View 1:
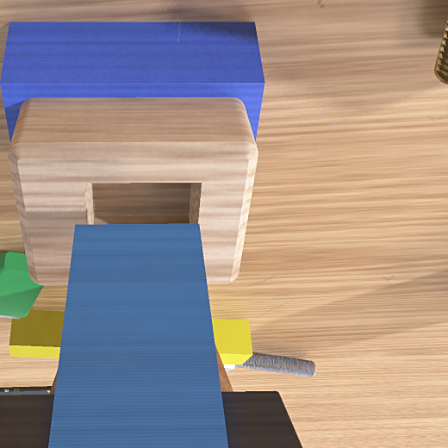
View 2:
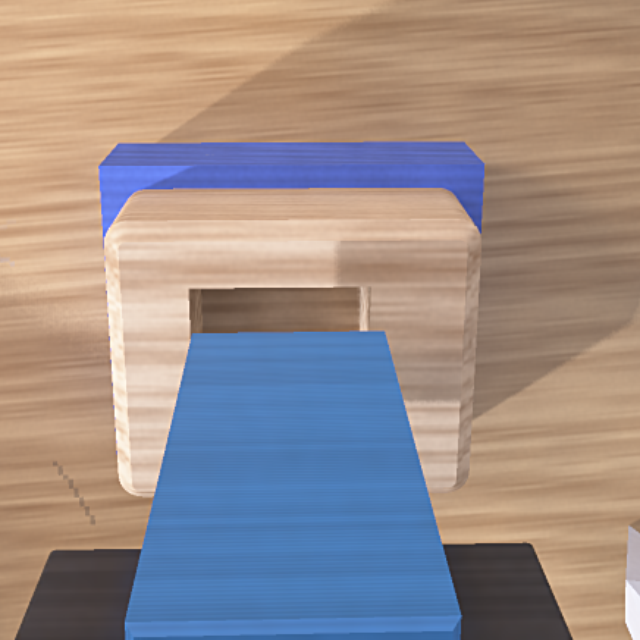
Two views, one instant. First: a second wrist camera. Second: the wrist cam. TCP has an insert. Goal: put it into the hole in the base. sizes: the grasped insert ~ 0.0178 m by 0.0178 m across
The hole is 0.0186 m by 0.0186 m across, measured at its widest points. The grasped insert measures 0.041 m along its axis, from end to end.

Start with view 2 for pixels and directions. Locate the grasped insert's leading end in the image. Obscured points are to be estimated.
(289, 416)
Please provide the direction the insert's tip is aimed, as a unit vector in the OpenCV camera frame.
[-0.02, -0.29, 0.96]
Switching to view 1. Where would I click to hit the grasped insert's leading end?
(137, 265)
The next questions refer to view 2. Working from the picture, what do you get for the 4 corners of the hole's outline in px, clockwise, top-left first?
(188, 288), (370, 287), (367, 449), (194, 451)
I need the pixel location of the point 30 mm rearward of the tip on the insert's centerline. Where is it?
(292, 626)
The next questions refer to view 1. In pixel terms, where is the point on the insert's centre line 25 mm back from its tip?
(138, 413)
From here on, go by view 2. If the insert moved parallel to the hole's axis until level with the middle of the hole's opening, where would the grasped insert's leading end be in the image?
(289, 375)
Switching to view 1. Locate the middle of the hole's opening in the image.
(142, 226)
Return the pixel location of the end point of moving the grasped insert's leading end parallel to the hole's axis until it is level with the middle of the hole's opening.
(137, 224)
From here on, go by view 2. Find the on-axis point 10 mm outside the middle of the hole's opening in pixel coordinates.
(279, 415)
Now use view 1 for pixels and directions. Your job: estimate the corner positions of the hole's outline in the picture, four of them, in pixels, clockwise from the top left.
(83, 183), (201, 182), (194, 265), (90, 266)
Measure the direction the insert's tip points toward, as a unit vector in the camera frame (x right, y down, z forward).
[-0.02, -0.65, 0.76]
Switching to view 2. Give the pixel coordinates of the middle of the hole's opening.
(280, 371)
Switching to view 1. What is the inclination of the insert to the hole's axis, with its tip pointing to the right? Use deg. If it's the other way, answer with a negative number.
0
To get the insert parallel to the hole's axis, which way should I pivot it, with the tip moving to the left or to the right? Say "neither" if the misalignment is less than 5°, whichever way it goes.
neither
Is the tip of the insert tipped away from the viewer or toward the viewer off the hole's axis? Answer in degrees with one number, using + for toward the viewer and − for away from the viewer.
0
